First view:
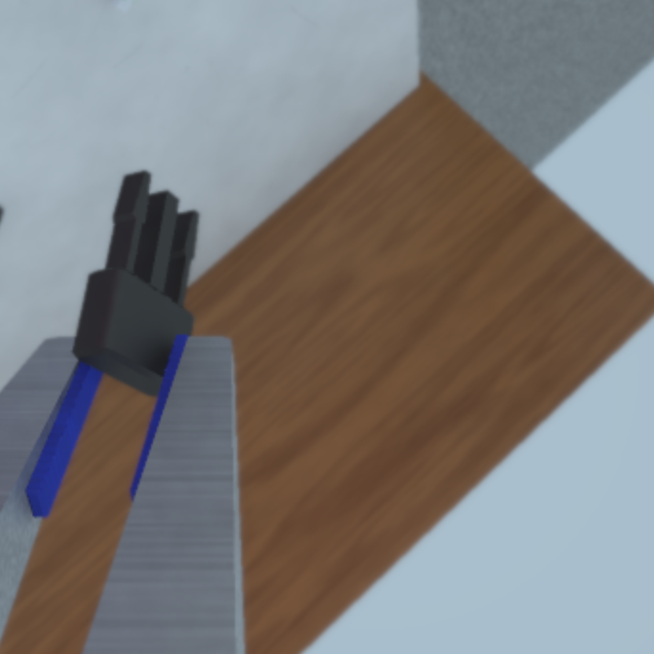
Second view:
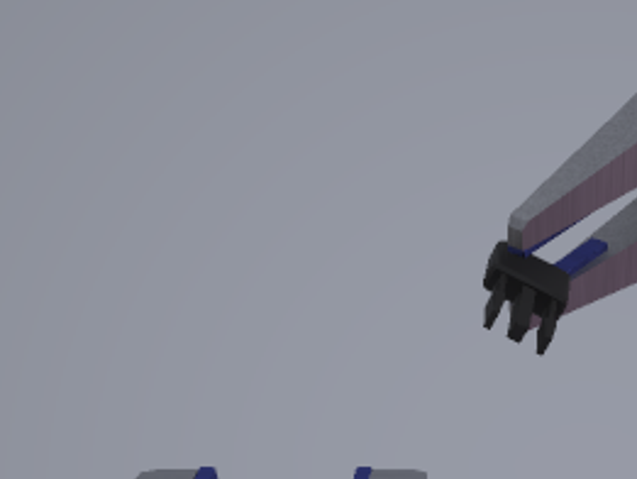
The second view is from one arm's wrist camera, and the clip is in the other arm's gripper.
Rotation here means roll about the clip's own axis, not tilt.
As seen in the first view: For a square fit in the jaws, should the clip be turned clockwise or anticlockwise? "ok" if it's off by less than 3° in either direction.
Clockwise
